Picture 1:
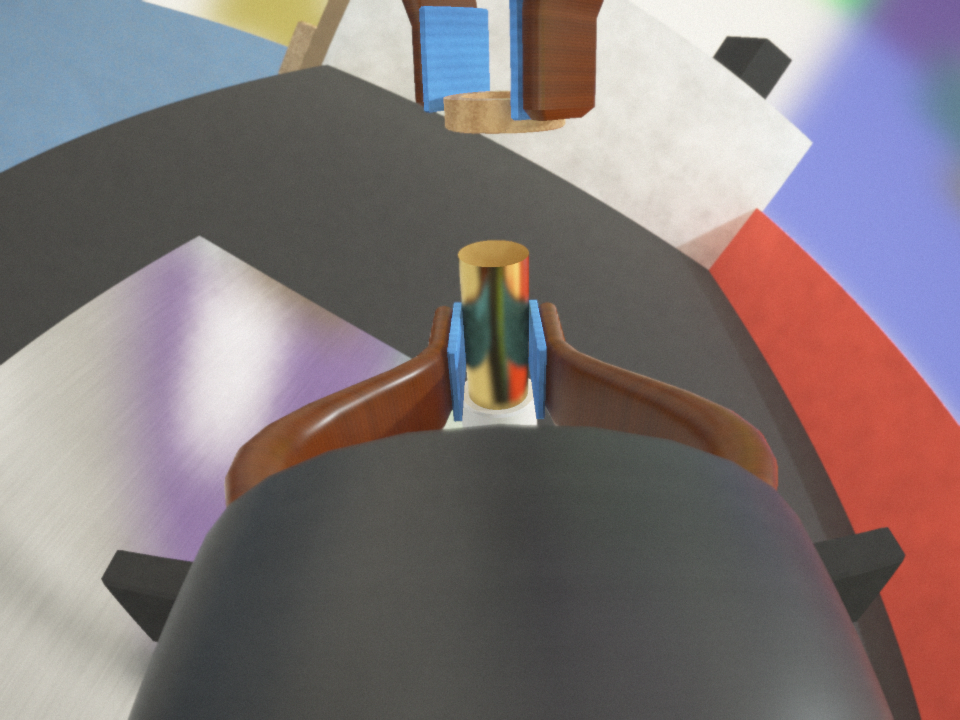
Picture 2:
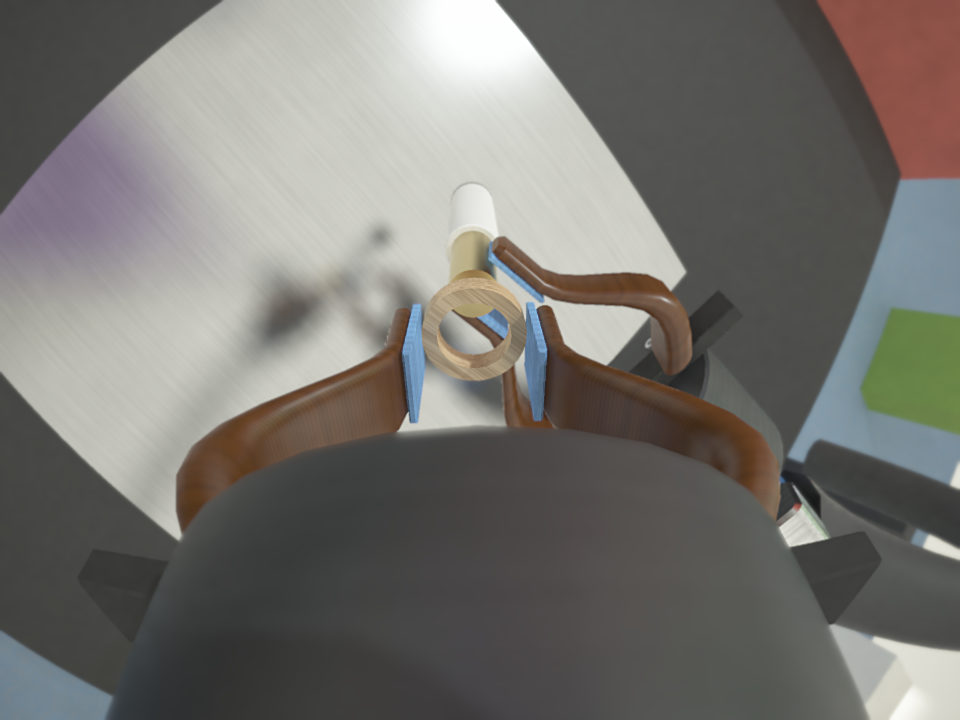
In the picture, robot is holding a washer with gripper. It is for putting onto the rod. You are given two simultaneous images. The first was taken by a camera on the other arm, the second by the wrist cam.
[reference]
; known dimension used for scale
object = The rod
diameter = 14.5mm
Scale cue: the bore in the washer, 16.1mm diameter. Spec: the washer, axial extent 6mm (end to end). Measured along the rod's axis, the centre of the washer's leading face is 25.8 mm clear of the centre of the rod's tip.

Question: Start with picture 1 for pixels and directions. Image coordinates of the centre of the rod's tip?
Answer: (493, 252)
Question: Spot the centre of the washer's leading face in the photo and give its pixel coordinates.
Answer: (505, 124)
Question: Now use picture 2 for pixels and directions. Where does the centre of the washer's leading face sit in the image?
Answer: (473, 323)
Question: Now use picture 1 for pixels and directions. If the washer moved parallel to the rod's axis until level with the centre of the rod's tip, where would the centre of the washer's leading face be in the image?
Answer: (508, 247)
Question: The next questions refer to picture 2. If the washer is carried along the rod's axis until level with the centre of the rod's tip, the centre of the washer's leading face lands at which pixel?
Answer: (473, 279)
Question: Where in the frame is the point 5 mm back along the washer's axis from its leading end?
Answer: (474, 334)
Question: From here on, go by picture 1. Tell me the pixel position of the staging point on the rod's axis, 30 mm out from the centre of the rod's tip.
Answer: (487, 105)
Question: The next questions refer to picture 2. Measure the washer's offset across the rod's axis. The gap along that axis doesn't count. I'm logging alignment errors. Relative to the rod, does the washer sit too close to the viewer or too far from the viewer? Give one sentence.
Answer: It sits too close to the viewer.
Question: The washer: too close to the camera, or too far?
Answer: Too close
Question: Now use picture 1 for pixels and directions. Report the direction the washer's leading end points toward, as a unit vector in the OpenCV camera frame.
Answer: [0.04, 0.82, 0.57]
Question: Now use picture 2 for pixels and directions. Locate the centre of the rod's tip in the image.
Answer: (473, 294)
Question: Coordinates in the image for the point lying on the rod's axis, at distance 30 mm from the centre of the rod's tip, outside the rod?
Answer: (474, 349)
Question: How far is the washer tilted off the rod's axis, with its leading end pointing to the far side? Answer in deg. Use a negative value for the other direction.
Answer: 0
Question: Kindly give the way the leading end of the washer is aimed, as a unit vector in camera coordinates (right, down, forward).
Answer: [-0.03, -0.54, 0.84]
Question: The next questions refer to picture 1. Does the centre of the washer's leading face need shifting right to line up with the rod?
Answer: No
